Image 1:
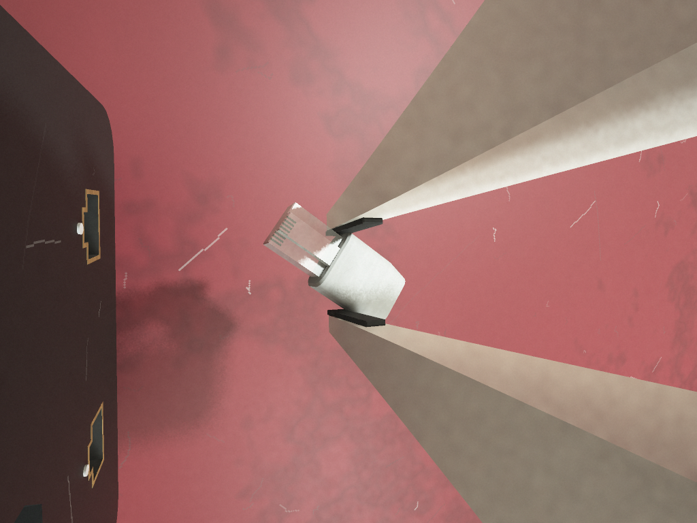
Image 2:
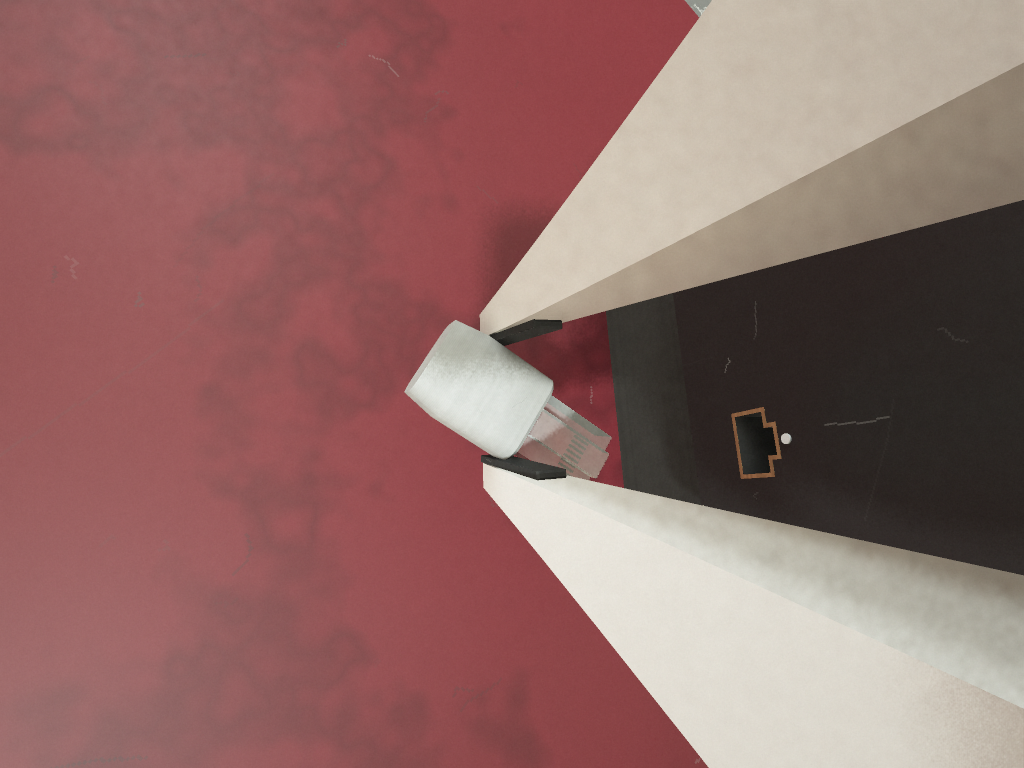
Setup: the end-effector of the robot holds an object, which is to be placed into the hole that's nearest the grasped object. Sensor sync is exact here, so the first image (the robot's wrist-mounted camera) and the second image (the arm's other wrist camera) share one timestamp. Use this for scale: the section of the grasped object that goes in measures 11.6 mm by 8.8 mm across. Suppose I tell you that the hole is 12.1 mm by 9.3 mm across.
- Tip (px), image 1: (278, 223)
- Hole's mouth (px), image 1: (93, 226)
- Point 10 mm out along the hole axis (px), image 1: (151, 228)
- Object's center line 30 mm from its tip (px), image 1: (371, 289)
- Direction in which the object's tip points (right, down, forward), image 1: [-0.77, -0.55, -0.33]
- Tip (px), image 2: (589, 463)
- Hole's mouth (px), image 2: (752, 443)
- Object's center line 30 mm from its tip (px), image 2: (455, 373)
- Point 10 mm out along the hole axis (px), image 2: (713, 444)
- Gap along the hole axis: 36 mm
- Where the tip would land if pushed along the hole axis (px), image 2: (741, 457)
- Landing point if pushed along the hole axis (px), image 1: (97, 213)
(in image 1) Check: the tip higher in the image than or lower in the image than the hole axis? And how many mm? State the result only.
Higher, 3 mm
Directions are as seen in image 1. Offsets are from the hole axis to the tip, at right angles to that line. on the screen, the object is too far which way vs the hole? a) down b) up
b
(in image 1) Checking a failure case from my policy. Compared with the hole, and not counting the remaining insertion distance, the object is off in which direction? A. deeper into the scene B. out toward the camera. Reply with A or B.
A
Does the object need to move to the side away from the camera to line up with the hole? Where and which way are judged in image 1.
No
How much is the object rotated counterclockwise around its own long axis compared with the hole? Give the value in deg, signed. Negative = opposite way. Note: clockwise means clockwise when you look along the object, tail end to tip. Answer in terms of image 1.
-10
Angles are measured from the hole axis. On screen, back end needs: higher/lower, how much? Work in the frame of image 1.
Higher, 33°
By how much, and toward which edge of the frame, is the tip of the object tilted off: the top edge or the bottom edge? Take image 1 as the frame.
33° toward the top edge
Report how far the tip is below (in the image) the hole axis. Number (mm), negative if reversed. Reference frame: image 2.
3
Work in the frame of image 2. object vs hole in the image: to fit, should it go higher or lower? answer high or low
high
